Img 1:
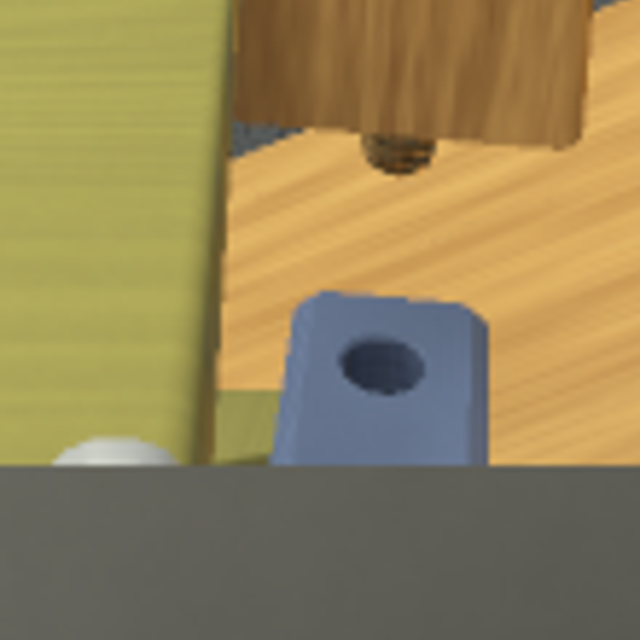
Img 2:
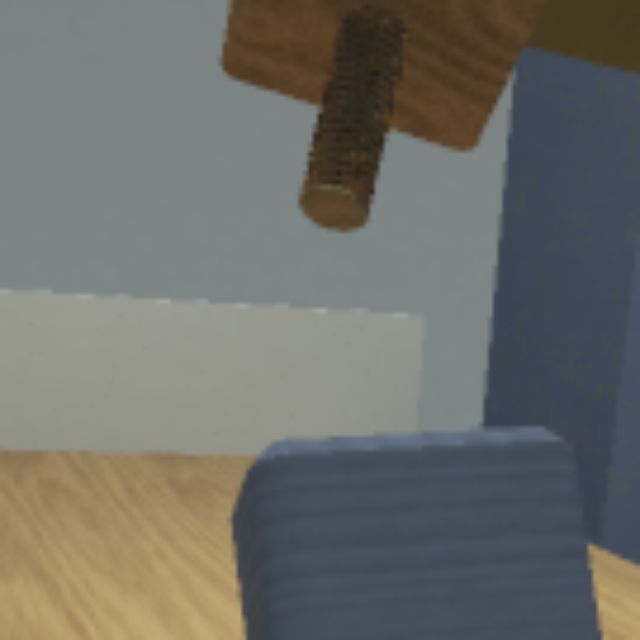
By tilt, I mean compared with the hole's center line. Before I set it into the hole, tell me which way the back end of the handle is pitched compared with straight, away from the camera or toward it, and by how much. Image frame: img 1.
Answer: Toward the camera by 19°
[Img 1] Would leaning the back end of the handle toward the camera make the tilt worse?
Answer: Yes
